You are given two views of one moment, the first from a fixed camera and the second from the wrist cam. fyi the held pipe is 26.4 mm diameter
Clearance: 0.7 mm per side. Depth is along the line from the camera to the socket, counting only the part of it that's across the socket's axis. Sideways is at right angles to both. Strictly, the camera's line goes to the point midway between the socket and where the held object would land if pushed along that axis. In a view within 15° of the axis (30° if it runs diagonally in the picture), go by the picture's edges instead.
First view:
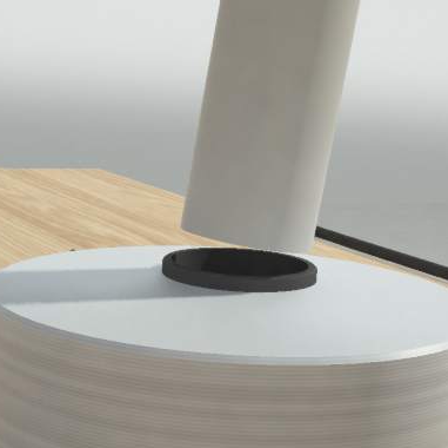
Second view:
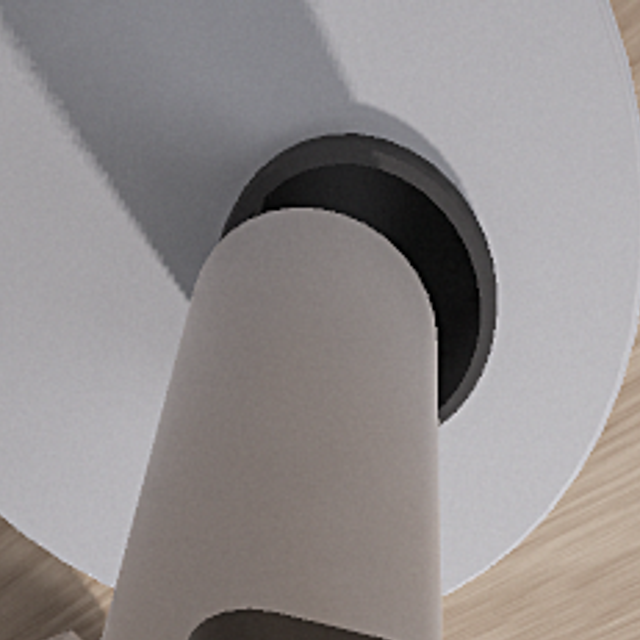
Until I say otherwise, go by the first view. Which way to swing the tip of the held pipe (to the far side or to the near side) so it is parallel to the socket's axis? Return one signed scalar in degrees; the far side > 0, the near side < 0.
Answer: 3

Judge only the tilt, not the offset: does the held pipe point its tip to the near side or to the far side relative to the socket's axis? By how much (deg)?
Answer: 3 degrees to the near side

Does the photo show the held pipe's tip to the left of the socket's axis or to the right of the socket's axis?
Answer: Right

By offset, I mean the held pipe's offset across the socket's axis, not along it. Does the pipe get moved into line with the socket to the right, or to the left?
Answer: left

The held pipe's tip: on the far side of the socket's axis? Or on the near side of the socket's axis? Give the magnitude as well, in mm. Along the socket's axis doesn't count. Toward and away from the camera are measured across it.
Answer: 3.9 mm to the near side

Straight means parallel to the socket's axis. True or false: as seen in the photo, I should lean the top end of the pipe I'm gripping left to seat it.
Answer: True

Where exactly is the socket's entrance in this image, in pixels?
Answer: (240, 261)

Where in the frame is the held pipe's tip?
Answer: (245, 239)

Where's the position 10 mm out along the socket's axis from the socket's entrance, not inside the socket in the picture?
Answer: (243, 212)

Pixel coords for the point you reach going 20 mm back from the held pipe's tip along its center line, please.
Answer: (264, 138)

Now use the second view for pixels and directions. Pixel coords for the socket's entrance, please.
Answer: (354, 315)

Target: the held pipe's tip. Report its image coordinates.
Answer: (315, 344)

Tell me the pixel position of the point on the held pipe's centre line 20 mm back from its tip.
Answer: (301, 459)

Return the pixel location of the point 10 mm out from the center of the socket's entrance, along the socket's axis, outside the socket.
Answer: (344, 354)

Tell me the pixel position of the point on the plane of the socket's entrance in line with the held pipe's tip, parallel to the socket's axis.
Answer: (321, 324)

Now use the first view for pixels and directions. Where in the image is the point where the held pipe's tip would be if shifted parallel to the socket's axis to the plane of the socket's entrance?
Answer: (244, 265)
